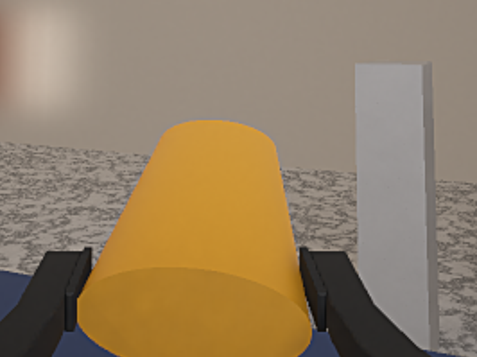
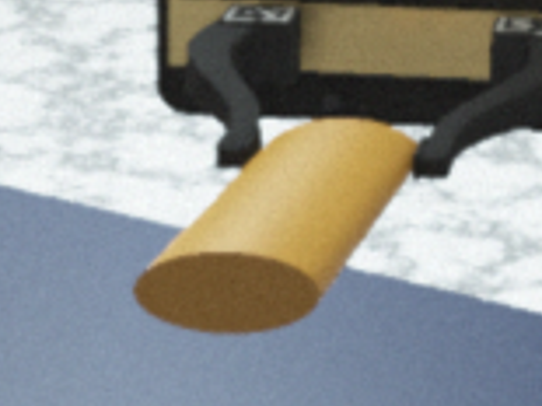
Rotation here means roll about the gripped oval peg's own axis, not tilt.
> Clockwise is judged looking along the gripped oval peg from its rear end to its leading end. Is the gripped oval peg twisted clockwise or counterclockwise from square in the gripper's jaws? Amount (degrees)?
clockwise, 3.8 degrees
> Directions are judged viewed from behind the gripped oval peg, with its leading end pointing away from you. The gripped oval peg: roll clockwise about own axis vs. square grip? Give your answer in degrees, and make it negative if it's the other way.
3.8
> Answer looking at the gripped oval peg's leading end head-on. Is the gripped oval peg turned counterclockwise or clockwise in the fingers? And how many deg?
counterclockwise, 3.8 degrees
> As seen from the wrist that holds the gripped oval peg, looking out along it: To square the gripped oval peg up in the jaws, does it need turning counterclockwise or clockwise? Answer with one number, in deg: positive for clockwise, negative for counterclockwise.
-3.8
